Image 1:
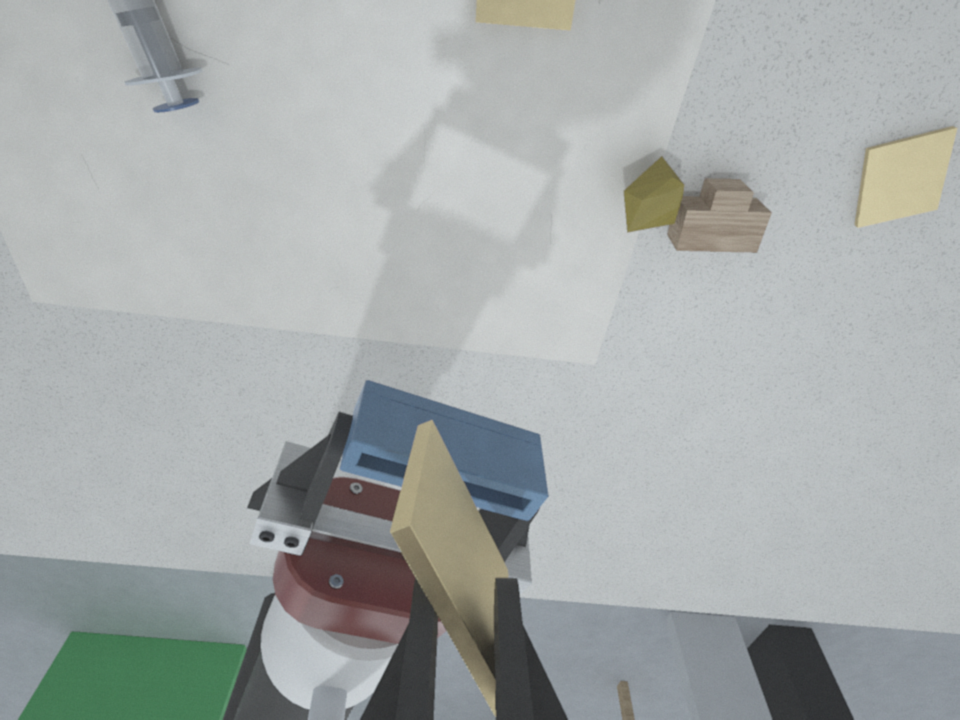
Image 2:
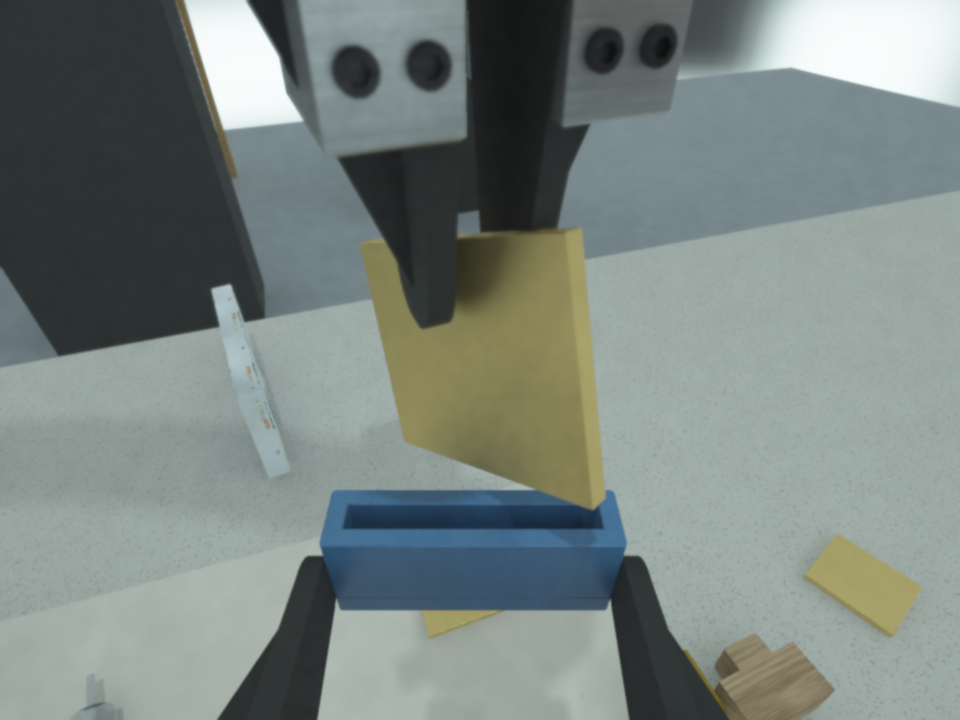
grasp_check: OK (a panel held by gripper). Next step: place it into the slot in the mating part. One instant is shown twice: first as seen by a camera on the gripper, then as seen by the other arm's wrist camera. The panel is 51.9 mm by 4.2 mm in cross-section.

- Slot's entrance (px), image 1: (446, 484)
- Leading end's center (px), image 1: (465, 500)
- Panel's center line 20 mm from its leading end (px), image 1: (462, 545)
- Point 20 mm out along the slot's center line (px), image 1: (444, 543)
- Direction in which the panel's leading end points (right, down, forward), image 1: [0.01, -0.31, 0.95]
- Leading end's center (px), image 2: (490, 466)
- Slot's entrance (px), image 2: (473, 515)
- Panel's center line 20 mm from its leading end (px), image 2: (475, 377)
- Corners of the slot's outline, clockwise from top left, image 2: (347, 504), (598, 504), (604, 528), (342, 528)
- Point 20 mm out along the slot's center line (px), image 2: (473, 450)
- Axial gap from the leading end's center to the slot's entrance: 8.9 mm
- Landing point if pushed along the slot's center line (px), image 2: (489, 493)
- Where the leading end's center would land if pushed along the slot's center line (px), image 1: (465, 475)

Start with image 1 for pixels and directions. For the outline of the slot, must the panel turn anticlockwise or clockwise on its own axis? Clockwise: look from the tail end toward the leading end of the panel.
Anticlockwise

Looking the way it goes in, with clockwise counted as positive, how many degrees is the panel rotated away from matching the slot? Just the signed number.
+42

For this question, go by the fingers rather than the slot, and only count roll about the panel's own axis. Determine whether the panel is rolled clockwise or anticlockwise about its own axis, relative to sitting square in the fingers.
Anticlockwise

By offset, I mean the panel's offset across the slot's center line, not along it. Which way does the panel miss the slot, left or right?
right

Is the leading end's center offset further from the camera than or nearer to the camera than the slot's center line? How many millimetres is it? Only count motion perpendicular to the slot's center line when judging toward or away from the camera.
4.0 mm nearer

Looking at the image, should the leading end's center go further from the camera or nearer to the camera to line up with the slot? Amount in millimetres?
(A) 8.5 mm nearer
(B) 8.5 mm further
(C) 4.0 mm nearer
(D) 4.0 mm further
D

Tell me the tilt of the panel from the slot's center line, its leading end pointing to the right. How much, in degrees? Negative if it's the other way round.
2

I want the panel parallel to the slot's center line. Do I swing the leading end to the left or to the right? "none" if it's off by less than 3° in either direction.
none

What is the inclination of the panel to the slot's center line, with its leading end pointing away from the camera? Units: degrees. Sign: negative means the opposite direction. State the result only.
21

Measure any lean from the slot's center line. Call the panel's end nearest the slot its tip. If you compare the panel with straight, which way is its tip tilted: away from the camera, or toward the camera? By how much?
Away from the camera, 21 degrees

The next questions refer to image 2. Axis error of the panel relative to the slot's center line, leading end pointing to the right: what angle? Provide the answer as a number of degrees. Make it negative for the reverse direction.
9

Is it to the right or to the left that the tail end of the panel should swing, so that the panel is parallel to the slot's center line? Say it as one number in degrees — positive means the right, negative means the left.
9
